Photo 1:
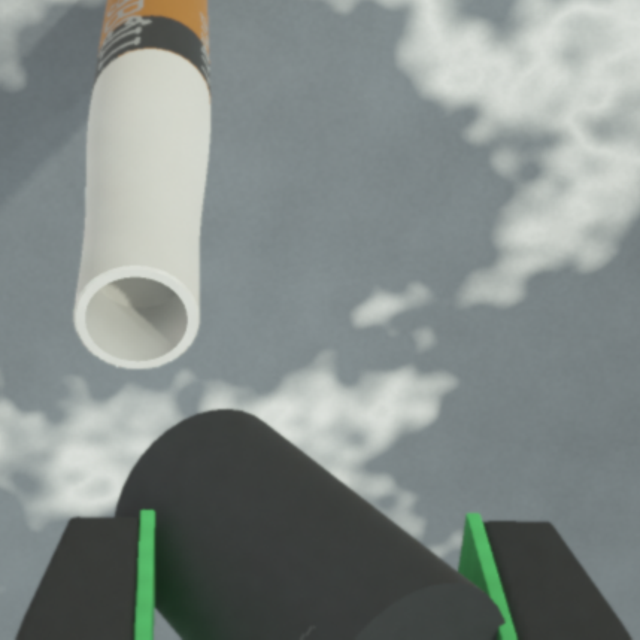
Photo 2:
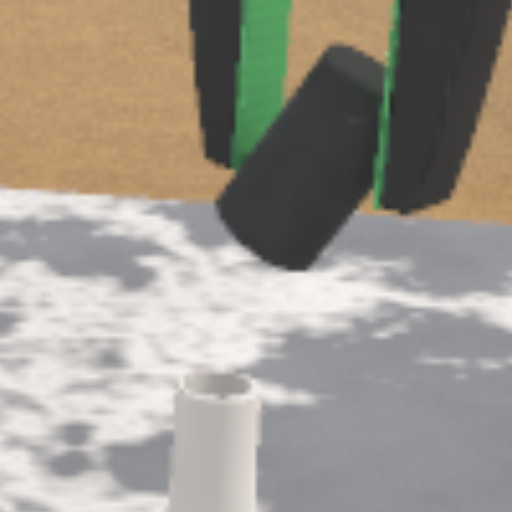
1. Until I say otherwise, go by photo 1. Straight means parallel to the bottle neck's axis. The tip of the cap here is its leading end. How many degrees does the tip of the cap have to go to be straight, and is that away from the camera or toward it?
13°, toward the camera

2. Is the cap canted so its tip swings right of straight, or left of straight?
Left

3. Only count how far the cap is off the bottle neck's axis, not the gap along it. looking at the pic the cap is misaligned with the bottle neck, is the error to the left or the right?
to the right

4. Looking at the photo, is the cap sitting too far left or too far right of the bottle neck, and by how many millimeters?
Too far right, 5.9 mm
